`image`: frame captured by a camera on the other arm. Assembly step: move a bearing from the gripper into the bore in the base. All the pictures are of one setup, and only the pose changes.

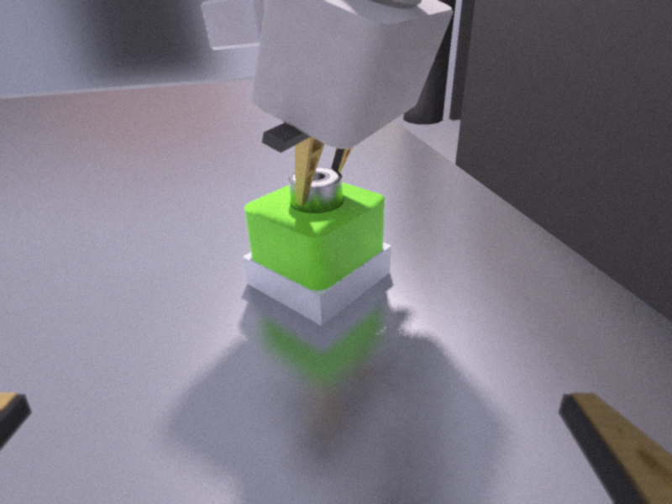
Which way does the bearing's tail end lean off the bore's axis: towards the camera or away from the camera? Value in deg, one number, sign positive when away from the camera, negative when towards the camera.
0

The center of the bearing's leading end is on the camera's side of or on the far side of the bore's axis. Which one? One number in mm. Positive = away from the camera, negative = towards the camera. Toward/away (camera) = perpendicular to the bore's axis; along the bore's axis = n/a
0.0

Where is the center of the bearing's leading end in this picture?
(316, 200)

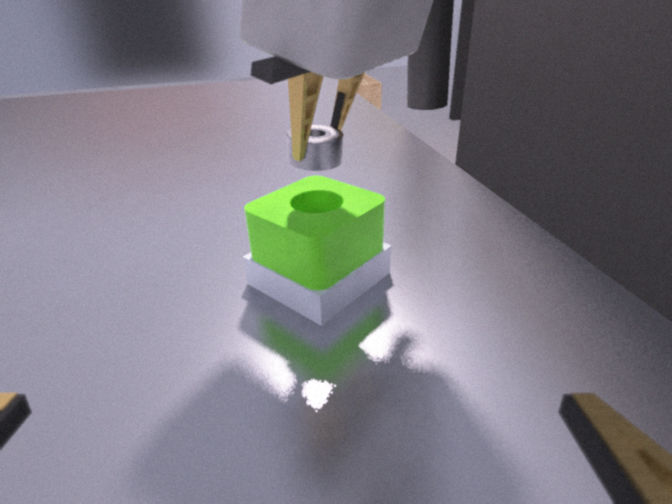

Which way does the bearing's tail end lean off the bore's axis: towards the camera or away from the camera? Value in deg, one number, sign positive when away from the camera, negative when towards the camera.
-3

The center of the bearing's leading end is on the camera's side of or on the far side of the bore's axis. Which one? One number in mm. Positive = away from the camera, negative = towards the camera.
-0.2

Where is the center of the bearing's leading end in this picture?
(315, 159)

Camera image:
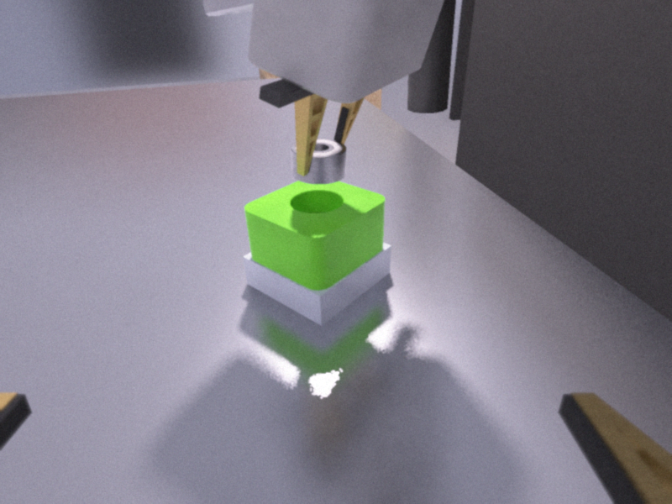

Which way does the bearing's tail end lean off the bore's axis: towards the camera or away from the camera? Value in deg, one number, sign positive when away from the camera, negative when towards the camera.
-1

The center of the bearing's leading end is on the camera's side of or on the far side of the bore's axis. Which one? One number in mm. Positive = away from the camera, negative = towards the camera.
-0.4

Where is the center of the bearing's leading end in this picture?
(318, 173)
